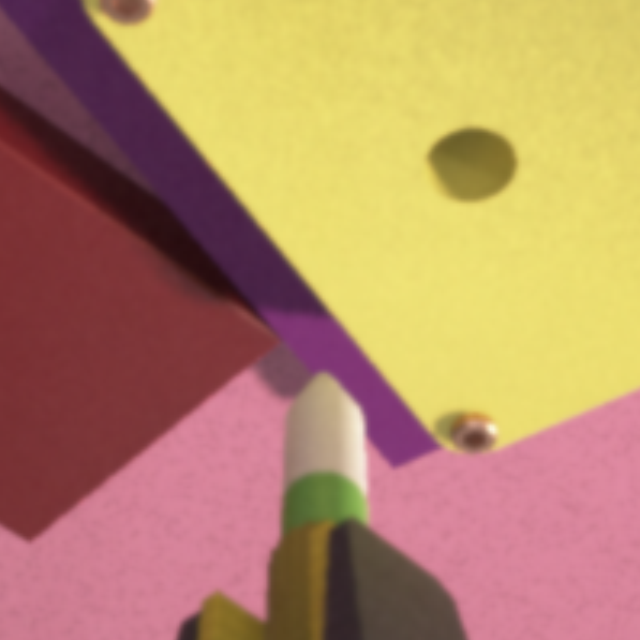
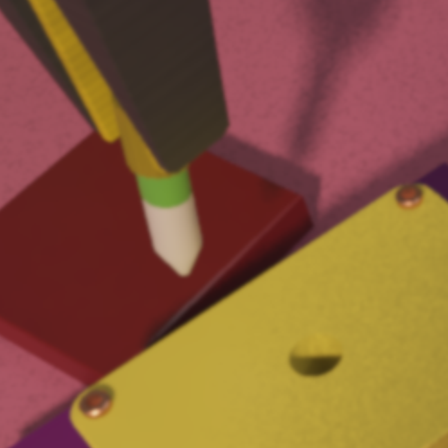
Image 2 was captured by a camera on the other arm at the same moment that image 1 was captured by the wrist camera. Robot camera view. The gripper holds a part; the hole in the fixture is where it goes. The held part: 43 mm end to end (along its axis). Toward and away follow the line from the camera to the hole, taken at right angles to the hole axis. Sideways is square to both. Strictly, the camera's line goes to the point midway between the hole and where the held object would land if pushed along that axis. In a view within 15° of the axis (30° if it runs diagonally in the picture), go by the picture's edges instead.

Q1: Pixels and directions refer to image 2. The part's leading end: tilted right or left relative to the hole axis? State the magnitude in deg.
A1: left, 10°
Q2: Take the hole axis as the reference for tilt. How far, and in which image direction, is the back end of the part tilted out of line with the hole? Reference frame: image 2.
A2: 10° to the right
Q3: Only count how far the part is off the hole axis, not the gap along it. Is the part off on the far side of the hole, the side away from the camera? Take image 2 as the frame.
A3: Yes
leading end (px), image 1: x=322, y=380
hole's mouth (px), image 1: x=470, y=165
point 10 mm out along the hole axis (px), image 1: x=481, y=220
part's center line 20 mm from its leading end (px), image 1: x=324, y=499
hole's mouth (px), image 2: x=315, y=355
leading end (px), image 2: x=184, y=270
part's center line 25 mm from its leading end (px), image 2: x=163, y=176
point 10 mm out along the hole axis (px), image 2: x=302, y=324
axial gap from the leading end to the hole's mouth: 11.9 mm
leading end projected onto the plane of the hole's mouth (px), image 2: x=204, y=308
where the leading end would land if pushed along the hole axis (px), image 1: x=321, y=308
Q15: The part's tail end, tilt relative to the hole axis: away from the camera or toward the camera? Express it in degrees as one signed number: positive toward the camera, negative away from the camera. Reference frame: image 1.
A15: 11
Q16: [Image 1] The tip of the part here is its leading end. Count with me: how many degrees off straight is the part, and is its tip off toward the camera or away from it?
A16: 11 degrees, away from the camera.
